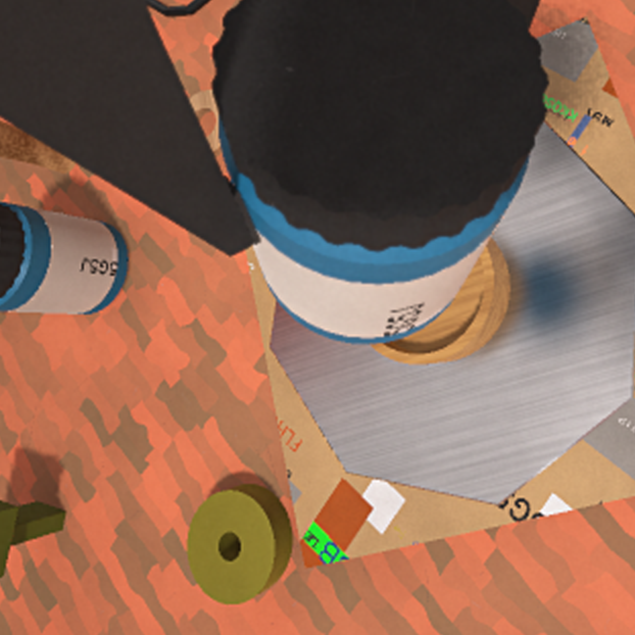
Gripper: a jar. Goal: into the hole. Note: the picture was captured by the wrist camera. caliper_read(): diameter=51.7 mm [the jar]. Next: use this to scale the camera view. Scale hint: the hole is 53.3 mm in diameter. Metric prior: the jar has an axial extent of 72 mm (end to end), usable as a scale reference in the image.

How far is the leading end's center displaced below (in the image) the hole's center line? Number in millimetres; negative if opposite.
-8

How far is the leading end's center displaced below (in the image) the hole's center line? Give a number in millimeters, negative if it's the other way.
-8

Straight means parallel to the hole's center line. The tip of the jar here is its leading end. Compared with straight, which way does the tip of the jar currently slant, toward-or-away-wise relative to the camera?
Away from the camera

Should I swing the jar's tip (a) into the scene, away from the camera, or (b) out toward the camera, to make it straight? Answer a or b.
b

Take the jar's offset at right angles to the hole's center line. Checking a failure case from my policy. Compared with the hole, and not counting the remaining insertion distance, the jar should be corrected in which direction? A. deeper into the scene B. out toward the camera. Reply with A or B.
A

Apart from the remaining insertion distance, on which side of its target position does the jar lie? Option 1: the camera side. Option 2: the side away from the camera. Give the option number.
1

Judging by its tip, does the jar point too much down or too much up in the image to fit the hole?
down

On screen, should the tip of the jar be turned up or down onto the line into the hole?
up
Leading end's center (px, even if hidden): (366, 242)
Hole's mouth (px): (416, 282)
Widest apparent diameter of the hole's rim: 141 px
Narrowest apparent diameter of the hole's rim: 129 px
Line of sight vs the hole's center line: 22°
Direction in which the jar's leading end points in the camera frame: [-0.14, 0.40, 0.90]
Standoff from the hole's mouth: 83 mm
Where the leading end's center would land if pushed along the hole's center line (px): (466, 273)
